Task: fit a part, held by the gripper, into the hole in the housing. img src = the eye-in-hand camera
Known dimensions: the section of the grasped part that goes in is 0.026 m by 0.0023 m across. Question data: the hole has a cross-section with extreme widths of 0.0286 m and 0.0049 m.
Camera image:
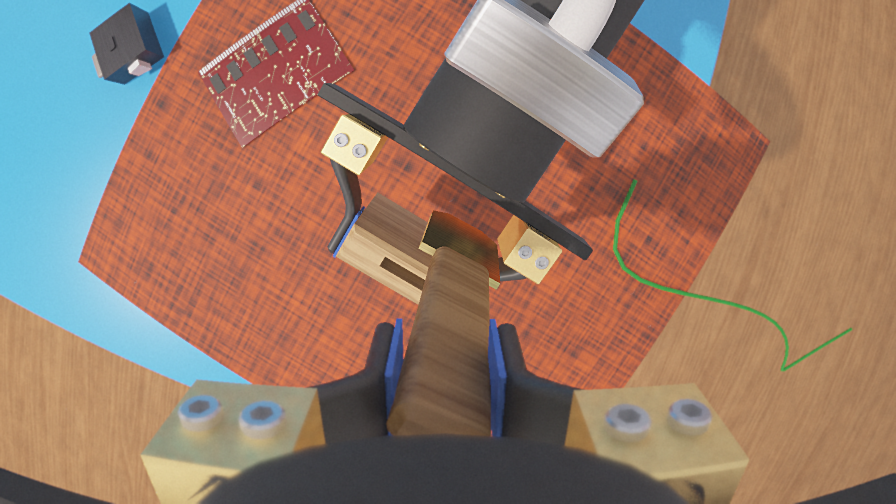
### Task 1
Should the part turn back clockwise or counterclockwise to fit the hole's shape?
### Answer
clockwise
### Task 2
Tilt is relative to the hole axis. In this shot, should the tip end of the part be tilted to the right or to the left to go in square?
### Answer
It should be tilted to the left.
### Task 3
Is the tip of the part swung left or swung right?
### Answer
It's swung right.
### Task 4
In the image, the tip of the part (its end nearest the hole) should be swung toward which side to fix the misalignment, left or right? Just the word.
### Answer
left
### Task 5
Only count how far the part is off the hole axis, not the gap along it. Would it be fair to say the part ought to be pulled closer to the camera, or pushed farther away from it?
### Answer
pushed
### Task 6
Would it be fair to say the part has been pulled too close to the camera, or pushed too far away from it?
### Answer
pulled
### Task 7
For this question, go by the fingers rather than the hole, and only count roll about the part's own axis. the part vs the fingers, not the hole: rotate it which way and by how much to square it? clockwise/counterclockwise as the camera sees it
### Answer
counterclockwise, 27.9°
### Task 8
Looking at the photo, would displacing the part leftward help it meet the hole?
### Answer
Yes
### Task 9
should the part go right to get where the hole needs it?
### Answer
no
